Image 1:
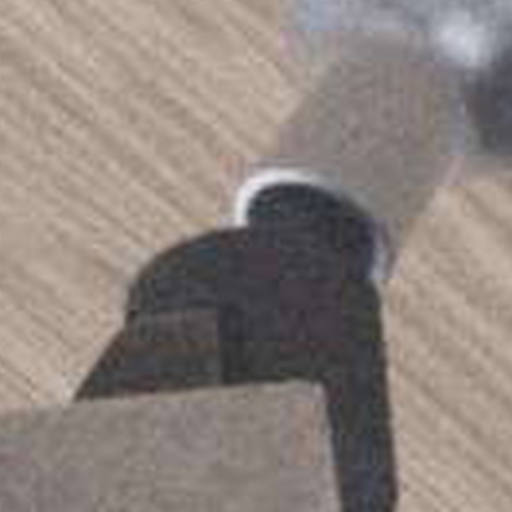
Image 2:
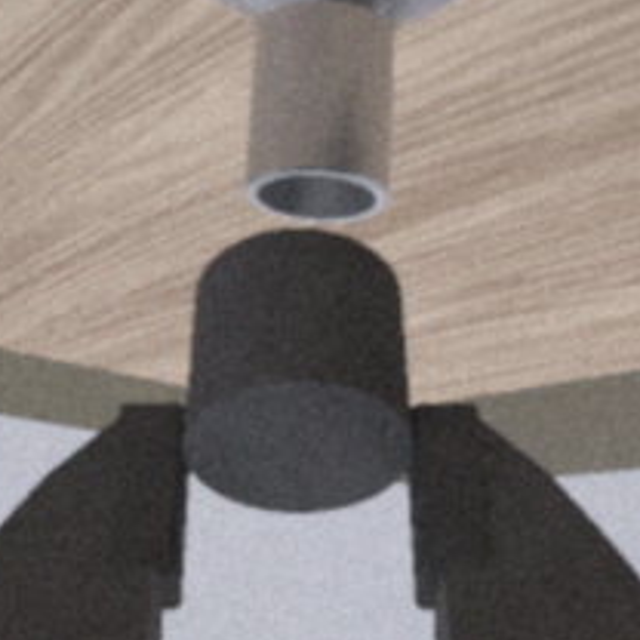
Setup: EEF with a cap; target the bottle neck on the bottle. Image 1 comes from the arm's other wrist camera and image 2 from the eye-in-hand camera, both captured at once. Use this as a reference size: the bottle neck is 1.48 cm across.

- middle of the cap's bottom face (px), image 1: [252, 313]
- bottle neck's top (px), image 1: [310, 237]
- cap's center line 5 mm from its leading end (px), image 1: [253, 362]
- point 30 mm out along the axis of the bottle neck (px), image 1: [141, 505]
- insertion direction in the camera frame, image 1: [0.44, -0.73, 0.52]
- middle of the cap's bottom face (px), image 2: [298, 300]
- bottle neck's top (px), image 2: [316, 198]
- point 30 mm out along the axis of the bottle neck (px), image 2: [299, 495]
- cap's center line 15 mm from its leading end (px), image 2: [298, 423]
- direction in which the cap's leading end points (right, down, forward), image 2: [0.00, -0.81, 0.58]
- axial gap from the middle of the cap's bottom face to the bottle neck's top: 10.8 mm
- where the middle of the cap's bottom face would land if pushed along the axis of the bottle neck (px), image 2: [304, 197]
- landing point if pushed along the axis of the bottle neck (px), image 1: [308, 226]
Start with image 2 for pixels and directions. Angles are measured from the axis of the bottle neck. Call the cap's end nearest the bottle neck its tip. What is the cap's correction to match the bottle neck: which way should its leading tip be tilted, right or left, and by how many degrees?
Right, 3 degrees
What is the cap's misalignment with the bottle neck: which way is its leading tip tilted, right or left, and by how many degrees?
Left, 3 degrees
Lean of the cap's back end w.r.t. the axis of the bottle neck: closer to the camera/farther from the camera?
closer
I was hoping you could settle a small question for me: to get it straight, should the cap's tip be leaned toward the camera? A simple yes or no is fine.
Yes
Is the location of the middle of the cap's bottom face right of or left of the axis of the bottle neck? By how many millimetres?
left, 1.2 mm
